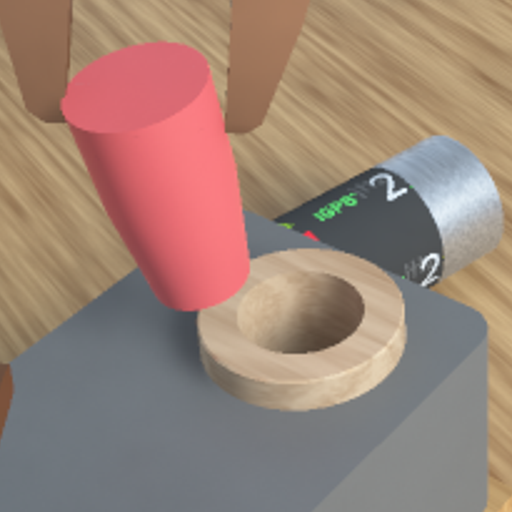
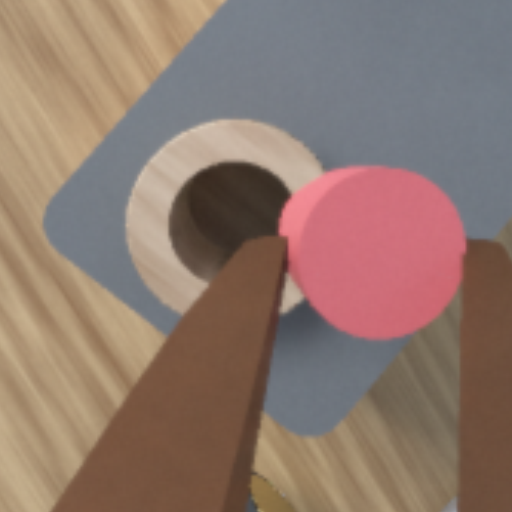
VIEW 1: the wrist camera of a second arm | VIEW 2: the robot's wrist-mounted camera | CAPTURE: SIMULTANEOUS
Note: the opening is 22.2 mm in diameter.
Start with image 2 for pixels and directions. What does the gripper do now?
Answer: Swing the gripped plug's rear end 9° left and 3° down in the image, pivoting on its leading end. Shift the gripped plug 16 mm left. Then guide it straight in.
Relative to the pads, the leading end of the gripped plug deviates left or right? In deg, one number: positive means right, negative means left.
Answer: -17
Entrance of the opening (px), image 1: (300, 311)
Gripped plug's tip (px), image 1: (201, 276)
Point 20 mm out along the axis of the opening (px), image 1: (292, 218)
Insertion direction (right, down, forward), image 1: [0.01, 0.81, 0.59]
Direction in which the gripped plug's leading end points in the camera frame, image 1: [0.15, 0.76, 0.63]
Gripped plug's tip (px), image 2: (329, 228)
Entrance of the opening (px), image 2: (234, 224)
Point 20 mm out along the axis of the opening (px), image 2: (228, 241)
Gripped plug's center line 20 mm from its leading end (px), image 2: (354, 239)
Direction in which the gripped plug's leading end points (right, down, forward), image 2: [-0.33, 0.01, 0.94]
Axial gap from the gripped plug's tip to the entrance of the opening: 10 mm
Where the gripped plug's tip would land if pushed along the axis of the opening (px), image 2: (328, 221)
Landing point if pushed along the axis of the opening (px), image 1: (207, 319)
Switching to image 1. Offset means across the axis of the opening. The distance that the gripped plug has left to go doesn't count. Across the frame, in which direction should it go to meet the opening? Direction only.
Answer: right
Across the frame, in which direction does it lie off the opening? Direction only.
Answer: left
